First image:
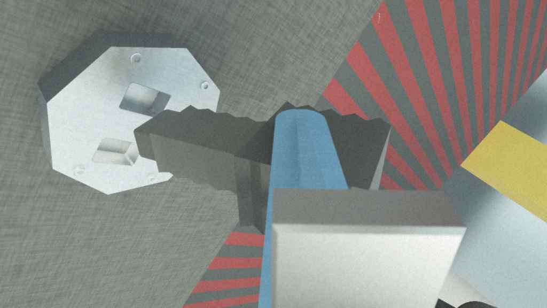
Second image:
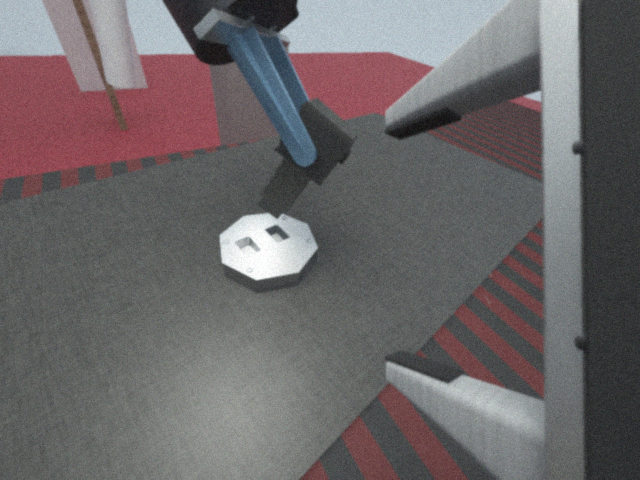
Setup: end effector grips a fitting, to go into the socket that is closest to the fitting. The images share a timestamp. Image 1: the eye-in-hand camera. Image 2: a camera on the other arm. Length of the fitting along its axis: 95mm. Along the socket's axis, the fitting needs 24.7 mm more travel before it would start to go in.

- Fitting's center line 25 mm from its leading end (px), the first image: (201, 144)
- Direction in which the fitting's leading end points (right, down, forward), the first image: [-0.91, -0.22, 0.34]
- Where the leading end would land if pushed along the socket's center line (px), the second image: (270, 230)
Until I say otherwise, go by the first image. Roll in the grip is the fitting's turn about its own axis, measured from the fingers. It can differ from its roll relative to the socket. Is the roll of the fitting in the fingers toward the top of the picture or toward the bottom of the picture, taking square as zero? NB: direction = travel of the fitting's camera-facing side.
Down
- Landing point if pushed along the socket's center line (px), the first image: (131, 103)
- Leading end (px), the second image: (270, 209)
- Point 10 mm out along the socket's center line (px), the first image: (155, 112)
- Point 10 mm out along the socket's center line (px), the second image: (277, 224)
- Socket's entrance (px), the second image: (277, 233)
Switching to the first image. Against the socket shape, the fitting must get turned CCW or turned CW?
CW
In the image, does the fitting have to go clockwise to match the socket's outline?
Yes.
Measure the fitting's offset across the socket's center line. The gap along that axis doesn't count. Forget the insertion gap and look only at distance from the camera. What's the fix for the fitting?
Move it away from the camera.
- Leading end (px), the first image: (153, 132)
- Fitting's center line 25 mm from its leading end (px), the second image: (284, 188)
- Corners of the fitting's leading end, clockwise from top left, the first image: (132, 130), (165, 109), (170, 133), (139, 156)
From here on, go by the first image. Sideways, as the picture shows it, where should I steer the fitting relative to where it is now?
Further right
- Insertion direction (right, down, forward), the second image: [-0.09, 0.74, 0.67]
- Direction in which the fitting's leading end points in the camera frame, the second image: [-0.57, 0.63, 0.53]
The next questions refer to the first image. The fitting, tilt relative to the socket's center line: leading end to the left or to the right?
Left
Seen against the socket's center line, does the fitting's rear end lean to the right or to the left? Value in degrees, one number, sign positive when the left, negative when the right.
-30
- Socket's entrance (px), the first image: (146, 102)
